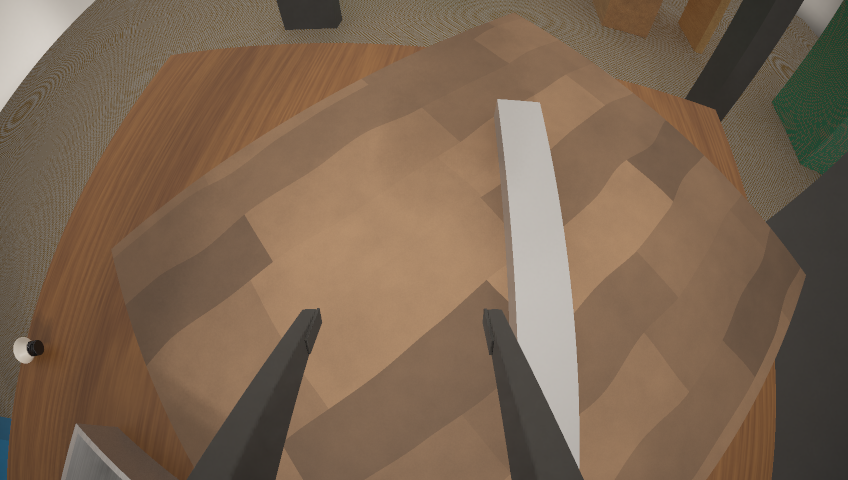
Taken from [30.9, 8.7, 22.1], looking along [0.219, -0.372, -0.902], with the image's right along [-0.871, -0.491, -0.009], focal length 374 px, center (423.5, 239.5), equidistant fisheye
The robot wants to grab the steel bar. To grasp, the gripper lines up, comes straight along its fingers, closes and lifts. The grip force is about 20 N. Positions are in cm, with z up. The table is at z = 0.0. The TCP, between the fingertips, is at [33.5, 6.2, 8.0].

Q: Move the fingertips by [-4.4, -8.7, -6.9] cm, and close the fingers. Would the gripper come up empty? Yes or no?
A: No

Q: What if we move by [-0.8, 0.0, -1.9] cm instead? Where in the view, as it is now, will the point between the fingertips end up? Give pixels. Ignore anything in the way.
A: [420, 336]

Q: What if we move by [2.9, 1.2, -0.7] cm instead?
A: [328, 311]

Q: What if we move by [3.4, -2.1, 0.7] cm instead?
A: [355, 228]

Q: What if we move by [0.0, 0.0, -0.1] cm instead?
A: [401, 316]
